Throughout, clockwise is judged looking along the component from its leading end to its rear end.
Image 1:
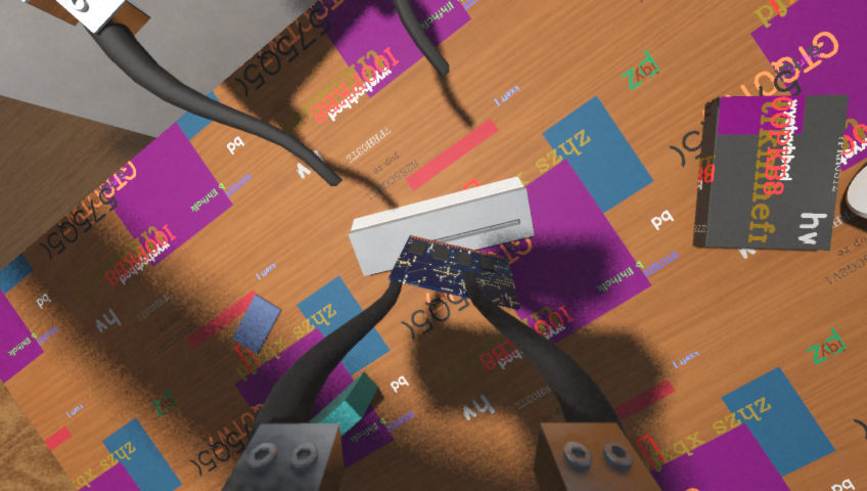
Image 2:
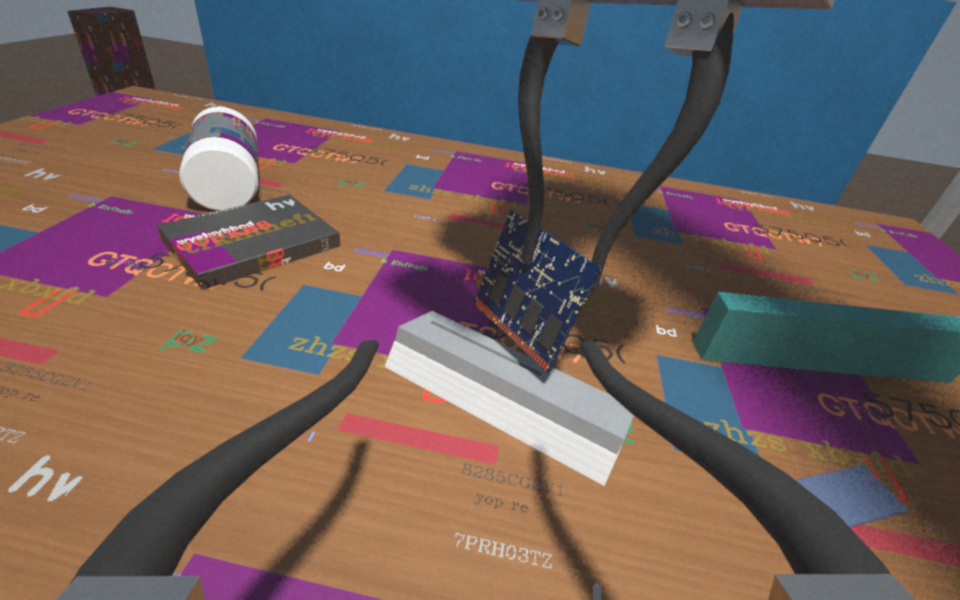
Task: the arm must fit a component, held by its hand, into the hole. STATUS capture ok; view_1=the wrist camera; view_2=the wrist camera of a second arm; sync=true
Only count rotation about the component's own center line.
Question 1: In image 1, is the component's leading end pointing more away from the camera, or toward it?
away
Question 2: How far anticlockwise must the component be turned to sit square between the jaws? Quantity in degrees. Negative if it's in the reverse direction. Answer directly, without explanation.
-10
